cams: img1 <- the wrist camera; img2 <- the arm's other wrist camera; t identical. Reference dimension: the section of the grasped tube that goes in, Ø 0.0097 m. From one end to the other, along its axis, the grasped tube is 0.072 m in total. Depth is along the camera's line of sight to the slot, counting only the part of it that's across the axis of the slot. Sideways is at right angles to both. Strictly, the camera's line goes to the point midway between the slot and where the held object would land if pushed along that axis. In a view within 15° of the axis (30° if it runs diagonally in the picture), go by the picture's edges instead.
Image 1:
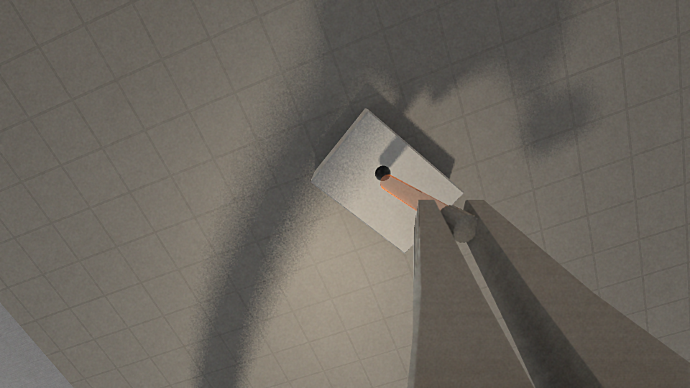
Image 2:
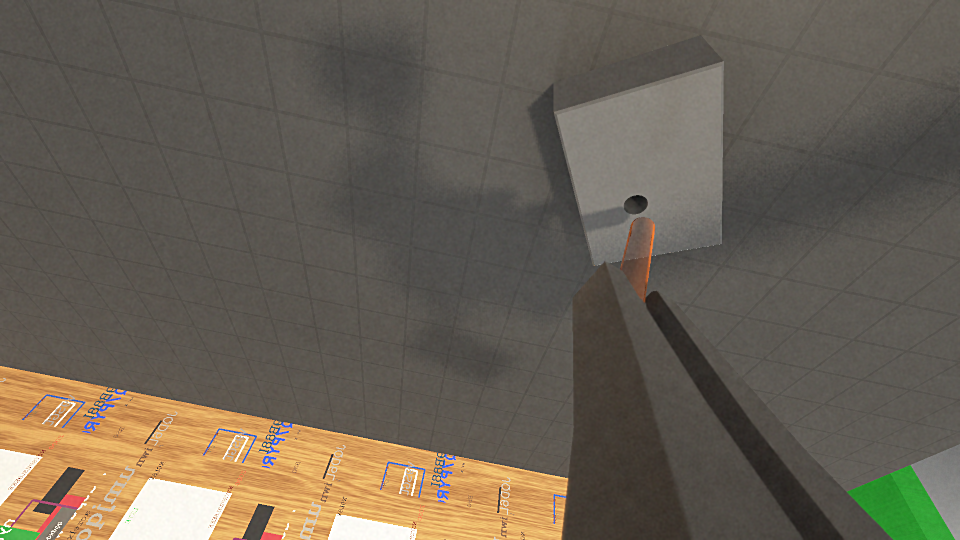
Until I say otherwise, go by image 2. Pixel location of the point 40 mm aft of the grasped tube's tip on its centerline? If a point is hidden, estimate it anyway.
(633, 276)
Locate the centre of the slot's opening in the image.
(635, 204)
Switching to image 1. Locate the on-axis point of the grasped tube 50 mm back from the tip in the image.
(434, 210)
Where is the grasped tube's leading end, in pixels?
(386, 181)
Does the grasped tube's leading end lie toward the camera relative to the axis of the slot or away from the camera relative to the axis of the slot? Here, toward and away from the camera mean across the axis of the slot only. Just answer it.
Away
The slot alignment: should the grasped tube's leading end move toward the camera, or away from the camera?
Toward
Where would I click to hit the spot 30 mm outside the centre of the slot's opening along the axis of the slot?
(389, 185)
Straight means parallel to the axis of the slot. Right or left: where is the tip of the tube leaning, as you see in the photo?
left
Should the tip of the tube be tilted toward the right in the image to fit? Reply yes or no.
yes
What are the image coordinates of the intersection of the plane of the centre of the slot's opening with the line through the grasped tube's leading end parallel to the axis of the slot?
(383, 174)
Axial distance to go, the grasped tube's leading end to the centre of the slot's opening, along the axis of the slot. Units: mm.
17.4 mm
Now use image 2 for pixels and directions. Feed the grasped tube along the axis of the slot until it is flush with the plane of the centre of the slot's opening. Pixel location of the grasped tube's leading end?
(636, 203)
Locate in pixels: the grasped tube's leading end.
(642, 226)
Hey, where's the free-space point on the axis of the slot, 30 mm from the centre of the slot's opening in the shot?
(646, 247)
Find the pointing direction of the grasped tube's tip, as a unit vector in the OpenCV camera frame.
[0.38, -0.51, 0.77]
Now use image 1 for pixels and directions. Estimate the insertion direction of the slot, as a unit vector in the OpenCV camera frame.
[0.00, -0.30, 0.95]
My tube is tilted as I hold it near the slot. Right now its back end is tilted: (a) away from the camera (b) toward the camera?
a
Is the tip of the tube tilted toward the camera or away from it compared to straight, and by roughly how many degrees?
Toward the camera, 9°
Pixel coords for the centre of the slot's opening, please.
(382, 173)
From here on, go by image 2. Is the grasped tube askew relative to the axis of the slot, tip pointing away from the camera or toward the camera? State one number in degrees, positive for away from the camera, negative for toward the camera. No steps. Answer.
15
